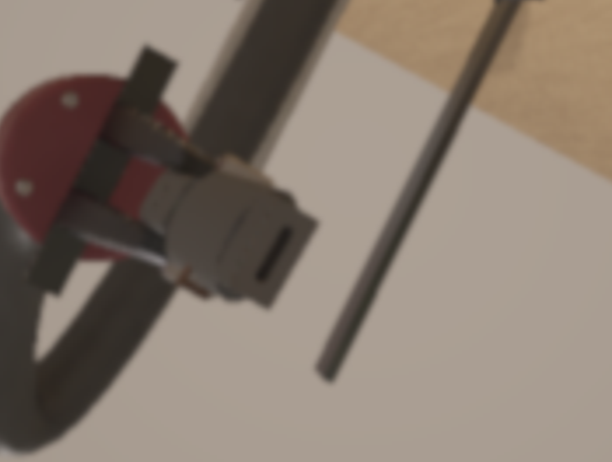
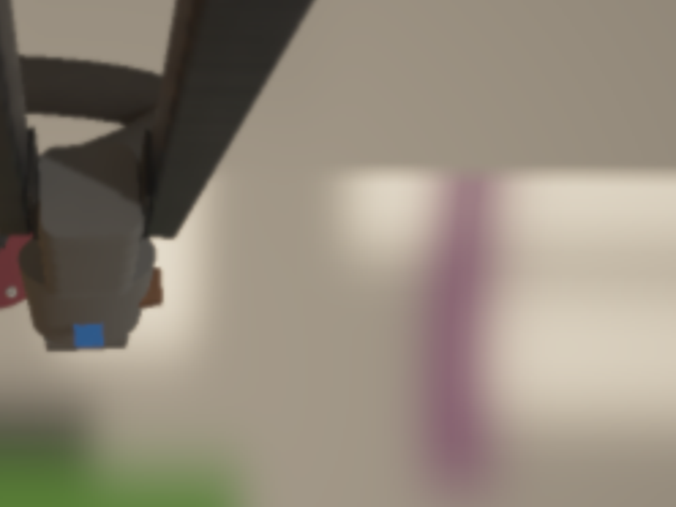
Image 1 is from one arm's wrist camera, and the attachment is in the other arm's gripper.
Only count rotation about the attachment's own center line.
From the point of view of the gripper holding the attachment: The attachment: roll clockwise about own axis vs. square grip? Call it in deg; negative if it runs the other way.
-4

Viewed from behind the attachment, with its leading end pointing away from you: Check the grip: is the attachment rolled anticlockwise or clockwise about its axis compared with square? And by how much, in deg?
anticlockwise, 4°

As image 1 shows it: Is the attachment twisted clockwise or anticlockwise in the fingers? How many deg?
clockwise, 4°
